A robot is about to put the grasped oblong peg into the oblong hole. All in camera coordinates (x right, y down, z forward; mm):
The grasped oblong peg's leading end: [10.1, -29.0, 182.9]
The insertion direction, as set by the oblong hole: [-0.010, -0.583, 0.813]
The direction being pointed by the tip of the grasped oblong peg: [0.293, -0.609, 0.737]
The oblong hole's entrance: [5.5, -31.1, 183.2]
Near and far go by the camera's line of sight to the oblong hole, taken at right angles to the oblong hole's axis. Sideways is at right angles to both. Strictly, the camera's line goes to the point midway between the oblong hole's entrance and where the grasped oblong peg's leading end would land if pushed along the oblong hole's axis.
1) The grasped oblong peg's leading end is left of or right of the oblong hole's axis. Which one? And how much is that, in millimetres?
4 mm right
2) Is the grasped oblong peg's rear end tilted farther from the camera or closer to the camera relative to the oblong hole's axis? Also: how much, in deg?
2° farther
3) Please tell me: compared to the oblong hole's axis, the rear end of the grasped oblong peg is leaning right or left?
Left
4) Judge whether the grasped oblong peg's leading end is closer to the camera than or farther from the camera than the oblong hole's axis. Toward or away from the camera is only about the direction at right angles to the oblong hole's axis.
Farther
